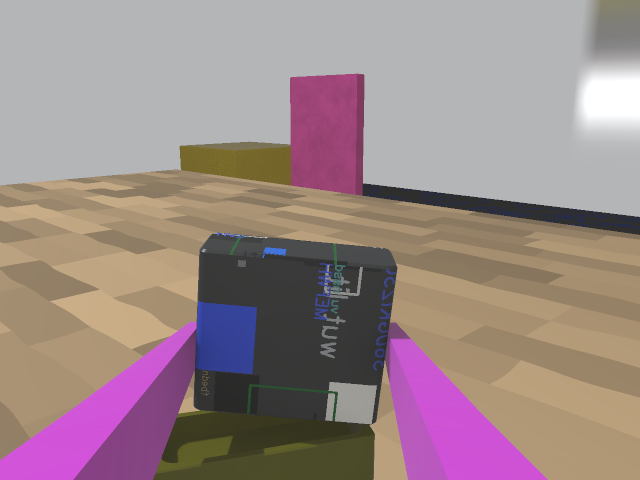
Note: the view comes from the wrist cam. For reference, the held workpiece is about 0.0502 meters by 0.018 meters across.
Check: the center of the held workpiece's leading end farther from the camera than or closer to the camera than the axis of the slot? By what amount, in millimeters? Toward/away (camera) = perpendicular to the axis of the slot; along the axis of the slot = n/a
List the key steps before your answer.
Lower end at (286, 401), slot at (260, 425)
Gap along the axis ≈ 3.9 mm
Pushed straight in, it lands at (286, 413)
Its miss has a component of 11.1 px farther from the camera
Scale that way ≈ 1.93 px/mm
Offset = 11.1 / 1.93 = 5.8 mm
So: farther, 5.8 mm
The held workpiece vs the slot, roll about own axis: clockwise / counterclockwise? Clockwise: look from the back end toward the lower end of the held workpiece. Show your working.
Across its lower end, its midline runs from (200, 393) to (371, 408)
Matched to the slot, that would run from (199, 407) to (366, 395)
So it's rolled about 16° clockwise
So: clockwise
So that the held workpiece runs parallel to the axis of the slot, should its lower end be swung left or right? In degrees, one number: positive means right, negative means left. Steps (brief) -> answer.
Lower end at (286, 401)
30 mm back along its center line: (295, 303)
If it were straight, that would be at (285, 301)
The difference has a component of 10.0 px right
At about 3.68 px/mm, that's 10.0 / 3.68 = 2.7 mm
Its back end leans asin(2.7 / 30) = 5° that way, so its lower end points left
So: 5
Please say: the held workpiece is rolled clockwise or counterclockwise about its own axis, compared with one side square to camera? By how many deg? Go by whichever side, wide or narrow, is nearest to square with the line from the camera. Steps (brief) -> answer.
Across its lower end, its midline runs from (200, 393) to (371, 408)
Square to the camera, that would run from (200, 394) to (371, 407)
So it's rolled about 1° clockwise
So: clockwise, 1 degree
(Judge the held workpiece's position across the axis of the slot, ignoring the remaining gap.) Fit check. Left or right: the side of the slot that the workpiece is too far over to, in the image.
Right
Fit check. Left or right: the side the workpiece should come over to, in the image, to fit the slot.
Left
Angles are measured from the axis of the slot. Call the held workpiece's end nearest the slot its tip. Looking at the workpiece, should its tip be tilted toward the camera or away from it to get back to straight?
toward
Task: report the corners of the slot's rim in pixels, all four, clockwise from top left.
(159, 420), (341, 393), (365, 431), (160, 465)
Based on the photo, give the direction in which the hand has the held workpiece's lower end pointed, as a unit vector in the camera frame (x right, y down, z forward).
[-0.09, 0.96, 0.26]
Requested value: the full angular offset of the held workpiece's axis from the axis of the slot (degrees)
6 degrees
